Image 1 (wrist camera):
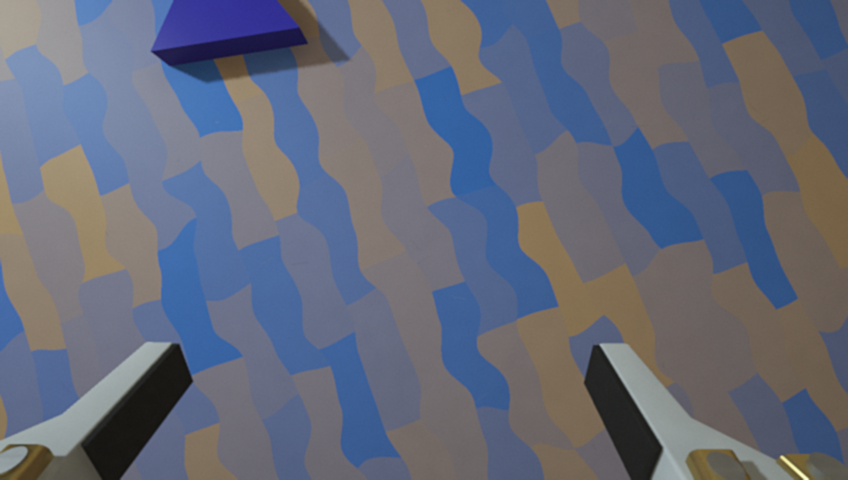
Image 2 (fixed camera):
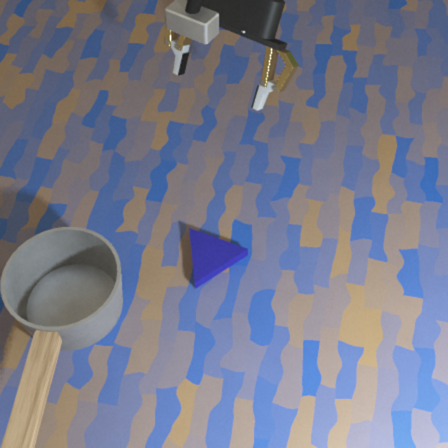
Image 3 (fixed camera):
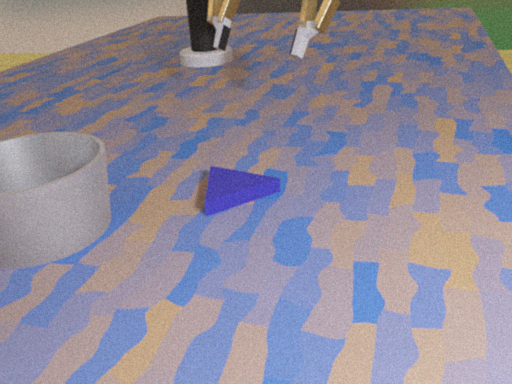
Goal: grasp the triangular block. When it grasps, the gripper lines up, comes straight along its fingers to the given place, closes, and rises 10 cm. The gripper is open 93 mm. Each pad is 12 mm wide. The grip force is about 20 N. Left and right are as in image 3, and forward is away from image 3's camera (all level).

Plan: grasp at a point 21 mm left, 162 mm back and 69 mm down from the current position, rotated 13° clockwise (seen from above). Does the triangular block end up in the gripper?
Yes
